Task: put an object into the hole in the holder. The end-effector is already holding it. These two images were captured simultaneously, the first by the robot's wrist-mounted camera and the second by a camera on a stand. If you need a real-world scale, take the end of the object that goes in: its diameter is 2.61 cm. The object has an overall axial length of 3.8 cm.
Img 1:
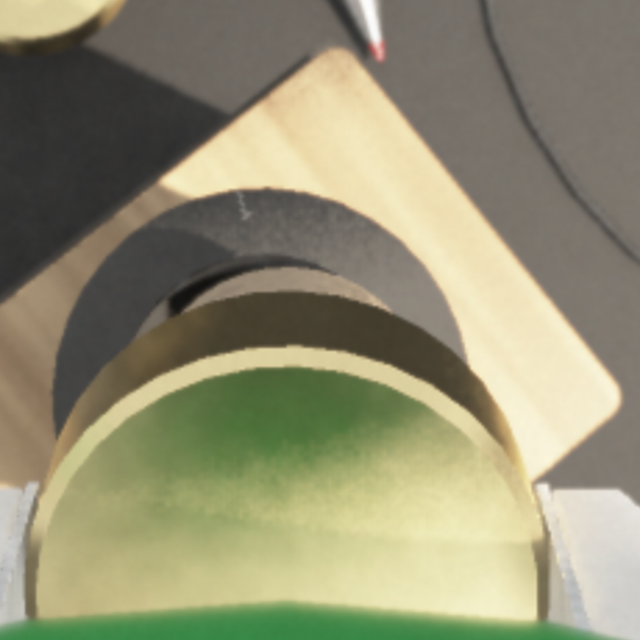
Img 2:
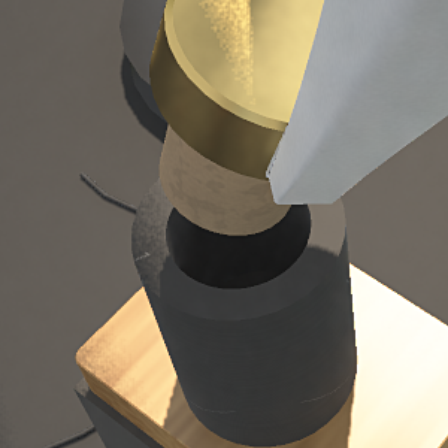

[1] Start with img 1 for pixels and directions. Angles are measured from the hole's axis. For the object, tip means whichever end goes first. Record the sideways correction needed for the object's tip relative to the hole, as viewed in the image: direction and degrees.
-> Left, 4°

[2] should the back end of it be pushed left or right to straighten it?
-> right

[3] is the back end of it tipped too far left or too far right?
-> left

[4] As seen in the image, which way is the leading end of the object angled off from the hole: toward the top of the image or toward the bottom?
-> top

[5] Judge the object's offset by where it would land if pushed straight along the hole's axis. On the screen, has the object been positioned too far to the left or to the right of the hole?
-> It has been positioned too far to the right.

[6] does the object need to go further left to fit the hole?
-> yes

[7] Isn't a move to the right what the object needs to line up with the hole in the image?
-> No
